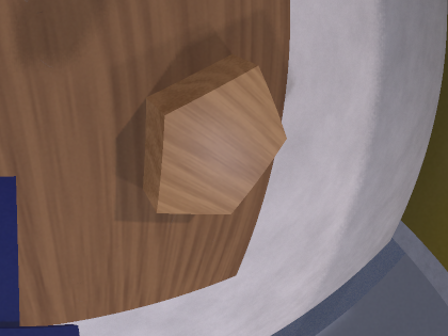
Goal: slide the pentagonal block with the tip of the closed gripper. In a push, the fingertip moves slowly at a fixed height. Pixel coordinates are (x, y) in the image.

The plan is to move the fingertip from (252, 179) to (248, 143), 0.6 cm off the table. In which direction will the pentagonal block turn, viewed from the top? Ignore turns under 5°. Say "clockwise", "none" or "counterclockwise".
counterclockwise

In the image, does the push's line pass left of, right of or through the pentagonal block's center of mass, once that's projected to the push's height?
Right of it

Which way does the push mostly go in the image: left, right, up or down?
up
